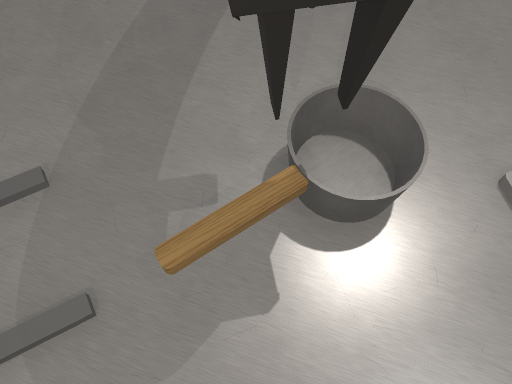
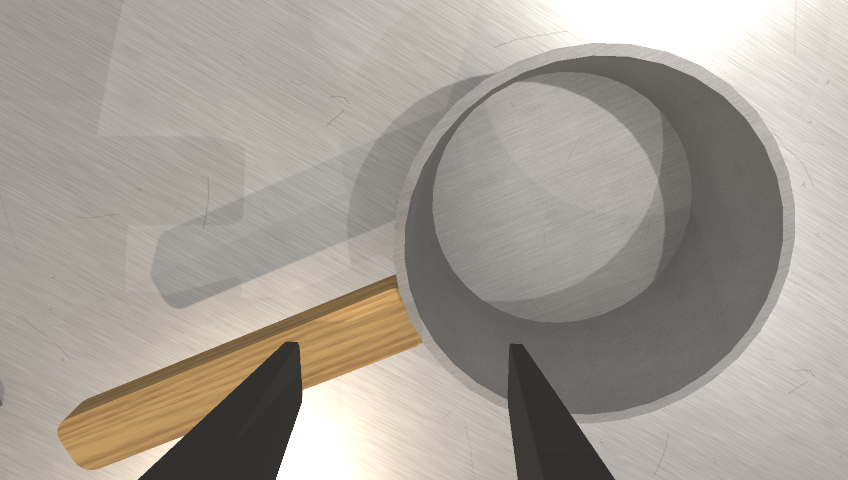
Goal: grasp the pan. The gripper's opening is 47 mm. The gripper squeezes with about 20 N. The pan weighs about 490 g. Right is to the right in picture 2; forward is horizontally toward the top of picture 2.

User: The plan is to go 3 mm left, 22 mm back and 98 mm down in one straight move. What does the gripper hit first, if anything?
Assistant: The pan
